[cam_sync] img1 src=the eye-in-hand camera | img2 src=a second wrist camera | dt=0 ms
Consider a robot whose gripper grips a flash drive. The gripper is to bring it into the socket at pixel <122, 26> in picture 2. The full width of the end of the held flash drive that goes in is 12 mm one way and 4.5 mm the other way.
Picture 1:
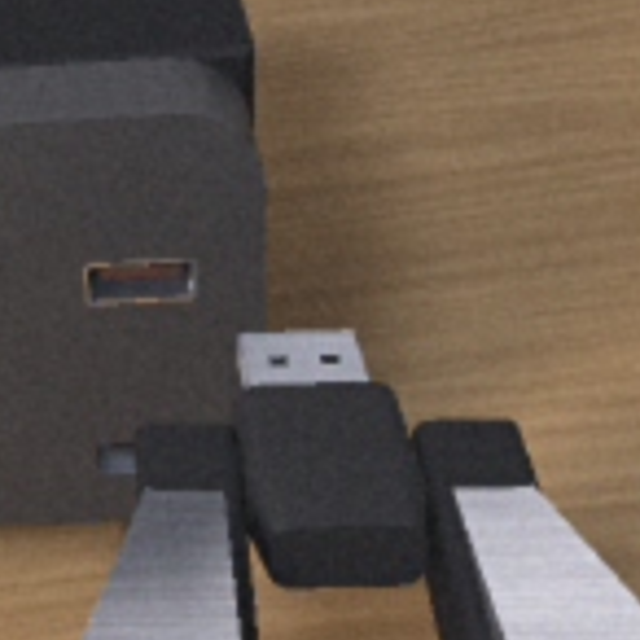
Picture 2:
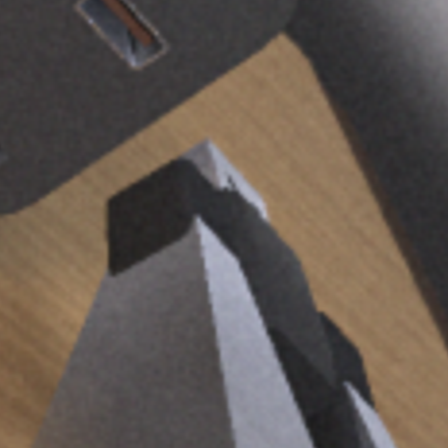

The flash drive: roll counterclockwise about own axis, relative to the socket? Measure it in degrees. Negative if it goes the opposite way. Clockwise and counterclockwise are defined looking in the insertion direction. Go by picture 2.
-1

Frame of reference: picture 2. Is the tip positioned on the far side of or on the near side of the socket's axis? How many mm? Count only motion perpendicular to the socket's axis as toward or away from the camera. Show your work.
Picture 2: tip at (219, 177), socket at (122, 26)
Picture 1: tip at (295, 347), socket at (140, 281)
Let g be the gap along the axis, d the offset away from picture 2's camera, and s the offset to the right in picture 2
s ≈ 7.1 mm
In picture 2 it looks 20.2 mm out along the axis: 0.52 g + 0.86 d - 0.03 s = 20.2
In picture 1 it looks 15.7 mm across the axis (right is positive): 0.89 d + 0.46 s = 15.7
Solving: g = 16.2 mm, d = 14.0 mm
Answer: 14.0 mm to the far side
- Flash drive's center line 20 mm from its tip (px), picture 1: (324, 463)
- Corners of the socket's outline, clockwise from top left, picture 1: (87, 267), (192, 261), (193, 295), (89, 301)
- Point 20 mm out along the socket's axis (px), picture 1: (150, 380)
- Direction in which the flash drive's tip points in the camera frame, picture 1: [0.04, -0.52, 0.85]
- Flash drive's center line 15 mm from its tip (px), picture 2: (242, 257)
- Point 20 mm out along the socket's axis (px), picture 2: (141, 115)
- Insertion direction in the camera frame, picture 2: [0.01, -0.57, 0.82]
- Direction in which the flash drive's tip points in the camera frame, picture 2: [0.00, -0.56, 0.83]
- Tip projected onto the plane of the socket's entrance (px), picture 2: (199, 102)
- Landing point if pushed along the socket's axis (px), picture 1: (276, 268)
